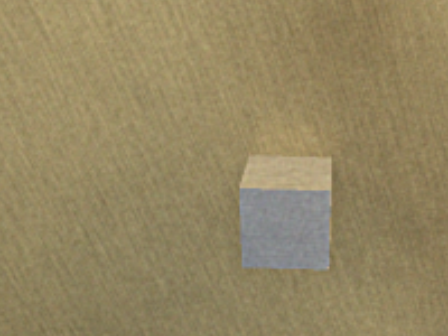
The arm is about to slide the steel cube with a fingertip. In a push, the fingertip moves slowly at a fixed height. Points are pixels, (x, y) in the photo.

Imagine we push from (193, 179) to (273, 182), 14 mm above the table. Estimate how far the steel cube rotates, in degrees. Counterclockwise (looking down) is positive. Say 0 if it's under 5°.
-46

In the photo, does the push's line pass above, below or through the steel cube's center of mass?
Above it

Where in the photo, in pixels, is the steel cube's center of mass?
(288, 211)
